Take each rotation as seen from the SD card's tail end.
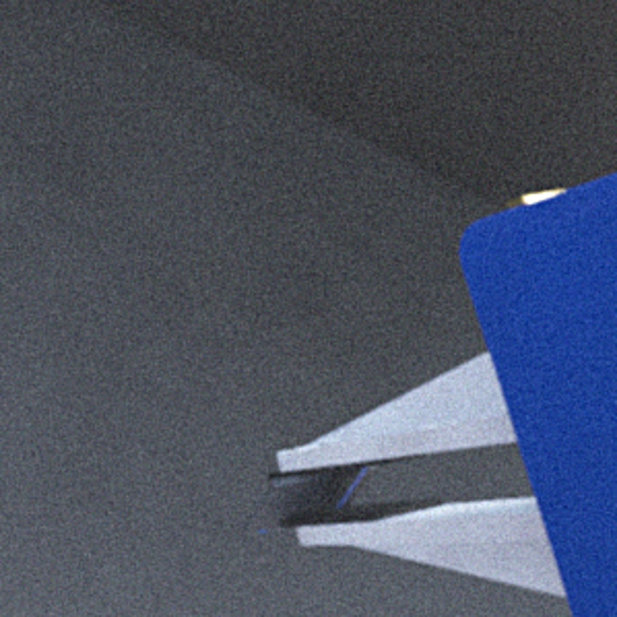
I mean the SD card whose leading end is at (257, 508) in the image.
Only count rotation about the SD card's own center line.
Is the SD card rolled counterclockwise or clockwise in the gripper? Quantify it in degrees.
28.2° clockwise

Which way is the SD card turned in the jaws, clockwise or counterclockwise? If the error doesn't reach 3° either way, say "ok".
clockwise

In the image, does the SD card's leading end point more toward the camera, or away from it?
toward
